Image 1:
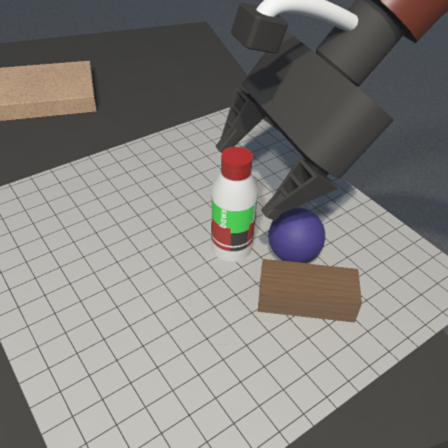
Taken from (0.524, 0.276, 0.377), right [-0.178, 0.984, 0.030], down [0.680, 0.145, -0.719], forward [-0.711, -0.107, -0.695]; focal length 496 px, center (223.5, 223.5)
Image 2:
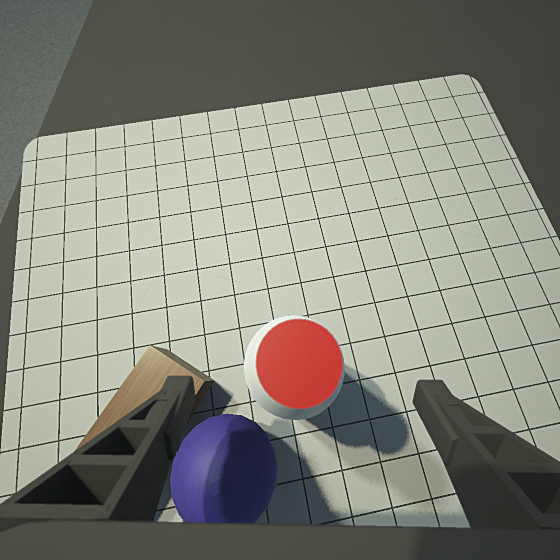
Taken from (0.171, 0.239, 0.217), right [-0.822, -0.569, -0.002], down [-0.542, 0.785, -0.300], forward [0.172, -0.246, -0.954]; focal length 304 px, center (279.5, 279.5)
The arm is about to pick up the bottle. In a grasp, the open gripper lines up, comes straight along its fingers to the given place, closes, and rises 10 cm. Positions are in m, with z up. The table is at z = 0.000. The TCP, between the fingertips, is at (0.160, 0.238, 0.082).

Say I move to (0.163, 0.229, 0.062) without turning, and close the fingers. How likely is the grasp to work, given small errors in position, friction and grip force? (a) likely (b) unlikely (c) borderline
a

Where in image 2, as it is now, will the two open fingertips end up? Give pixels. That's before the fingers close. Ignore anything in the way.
(210, 366) and (398, 369)

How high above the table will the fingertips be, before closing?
0.062 m

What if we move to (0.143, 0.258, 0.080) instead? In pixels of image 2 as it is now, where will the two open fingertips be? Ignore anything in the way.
(195, 457) and (425, 461)

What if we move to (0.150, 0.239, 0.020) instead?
(232, 396) and (384, 398)

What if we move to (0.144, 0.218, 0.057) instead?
(257, 370) and (439, 373)

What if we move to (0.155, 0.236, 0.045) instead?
(221, 388) and (394, 390)
